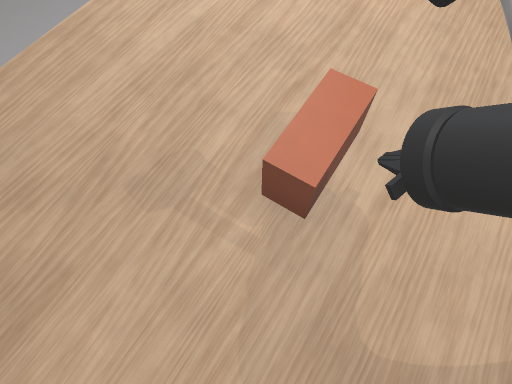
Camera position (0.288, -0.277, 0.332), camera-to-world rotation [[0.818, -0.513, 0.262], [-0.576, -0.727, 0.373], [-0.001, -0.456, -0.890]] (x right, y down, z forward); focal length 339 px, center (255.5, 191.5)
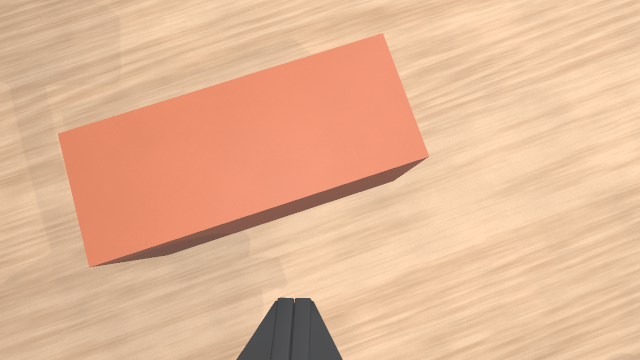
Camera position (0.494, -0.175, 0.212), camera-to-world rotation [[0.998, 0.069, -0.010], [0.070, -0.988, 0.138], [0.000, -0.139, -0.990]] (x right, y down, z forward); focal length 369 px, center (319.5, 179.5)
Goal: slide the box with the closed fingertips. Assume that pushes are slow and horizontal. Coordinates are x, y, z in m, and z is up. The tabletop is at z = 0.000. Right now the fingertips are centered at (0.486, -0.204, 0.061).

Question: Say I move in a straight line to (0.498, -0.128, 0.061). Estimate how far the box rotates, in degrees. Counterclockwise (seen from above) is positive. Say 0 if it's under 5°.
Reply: 23

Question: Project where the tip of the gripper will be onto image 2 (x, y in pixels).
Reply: (336, 121)

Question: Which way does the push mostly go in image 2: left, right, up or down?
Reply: up

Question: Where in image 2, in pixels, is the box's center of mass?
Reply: (257, 161)

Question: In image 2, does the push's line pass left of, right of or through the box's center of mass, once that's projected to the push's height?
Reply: Right of it
